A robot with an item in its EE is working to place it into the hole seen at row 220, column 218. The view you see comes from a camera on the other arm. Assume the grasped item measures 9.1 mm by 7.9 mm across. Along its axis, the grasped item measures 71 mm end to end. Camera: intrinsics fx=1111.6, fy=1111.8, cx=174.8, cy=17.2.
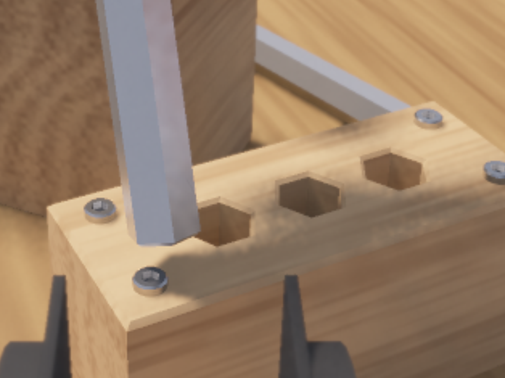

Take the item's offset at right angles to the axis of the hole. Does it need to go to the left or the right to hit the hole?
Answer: right

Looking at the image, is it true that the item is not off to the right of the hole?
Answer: Yes

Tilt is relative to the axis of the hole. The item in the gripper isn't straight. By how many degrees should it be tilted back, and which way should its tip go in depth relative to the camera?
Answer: 20°, tip away from the camera

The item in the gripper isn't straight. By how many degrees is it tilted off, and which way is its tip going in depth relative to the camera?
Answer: 20°, tip toward the camera

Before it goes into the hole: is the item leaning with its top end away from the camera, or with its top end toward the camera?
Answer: away

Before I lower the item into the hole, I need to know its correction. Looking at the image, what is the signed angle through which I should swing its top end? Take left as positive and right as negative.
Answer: -8°

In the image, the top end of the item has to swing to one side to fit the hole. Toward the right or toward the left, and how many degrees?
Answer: Toward the right, 8°

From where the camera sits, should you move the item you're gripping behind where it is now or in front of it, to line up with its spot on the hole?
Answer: Behind
